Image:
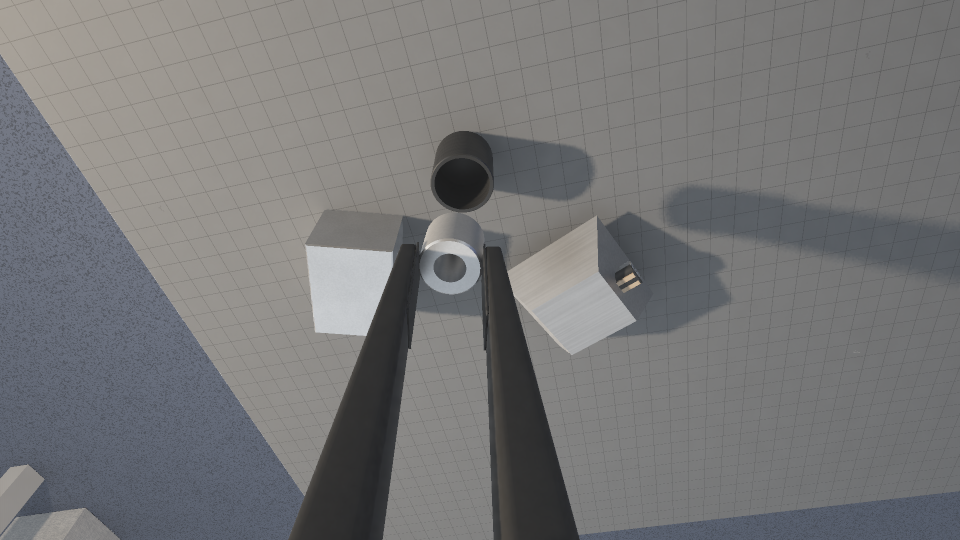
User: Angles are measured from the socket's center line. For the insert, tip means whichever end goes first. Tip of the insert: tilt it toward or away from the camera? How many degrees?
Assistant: Toward, 3°
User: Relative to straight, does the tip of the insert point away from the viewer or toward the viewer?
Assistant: away
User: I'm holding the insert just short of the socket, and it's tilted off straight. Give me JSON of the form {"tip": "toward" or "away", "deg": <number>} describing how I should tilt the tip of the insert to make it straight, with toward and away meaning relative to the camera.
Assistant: {"tip": "toward", "deg": 3}
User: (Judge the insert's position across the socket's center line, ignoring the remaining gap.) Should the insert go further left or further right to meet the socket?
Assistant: right
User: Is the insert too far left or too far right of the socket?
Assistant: left
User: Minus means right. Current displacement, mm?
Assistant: 0.9 mm
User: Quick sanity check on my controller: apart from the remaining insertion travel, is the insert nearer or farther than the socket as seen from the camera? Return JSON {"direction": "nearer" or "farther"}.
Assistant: {"direction": "farther"}
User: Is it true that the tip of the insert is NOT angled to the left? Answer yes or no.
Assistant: yes
